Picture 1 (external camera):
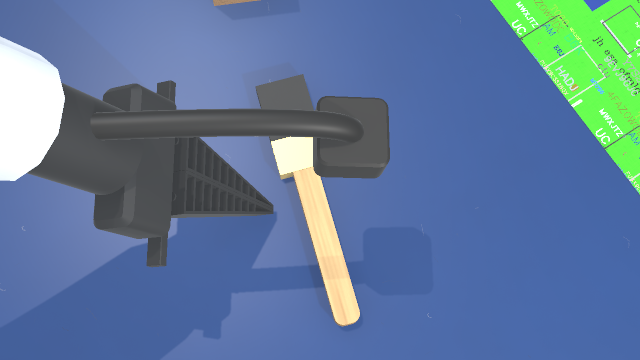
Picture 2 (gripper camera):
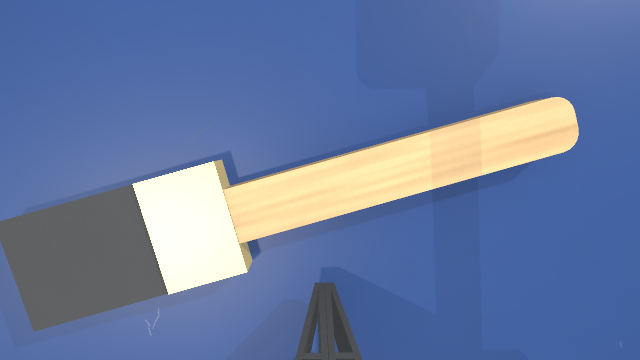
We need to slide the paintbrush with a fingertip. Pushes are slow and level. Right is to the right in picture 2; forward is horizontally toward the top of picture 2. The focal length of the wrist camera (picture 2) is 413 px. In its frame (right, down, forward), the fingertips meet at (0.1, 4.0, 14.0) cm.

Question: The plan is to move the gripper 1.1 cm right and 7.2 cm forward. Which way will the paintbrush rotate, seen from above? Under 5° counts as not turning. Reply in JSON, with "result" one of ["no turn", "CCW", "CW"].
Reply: {"result": "CCW"}

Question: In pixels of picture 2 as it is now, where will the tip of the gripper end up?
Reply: (357, 81)

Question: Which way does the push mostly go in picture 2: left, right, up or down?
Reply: up

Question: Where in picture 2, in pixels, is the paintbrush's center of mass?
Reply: (253, 208)

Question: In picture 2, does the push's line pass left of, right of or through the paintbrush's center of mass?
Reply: Right of it

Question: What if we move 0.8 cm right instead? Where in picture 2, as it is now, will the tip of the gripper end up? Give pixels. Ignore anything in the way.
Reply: (346, 296)

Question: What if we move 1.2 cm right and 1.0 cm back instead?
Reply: (360, 325)

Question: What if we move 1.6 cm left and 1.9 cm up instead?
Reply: (272, 323)

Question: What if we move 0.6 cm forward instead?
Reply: (324, 279)
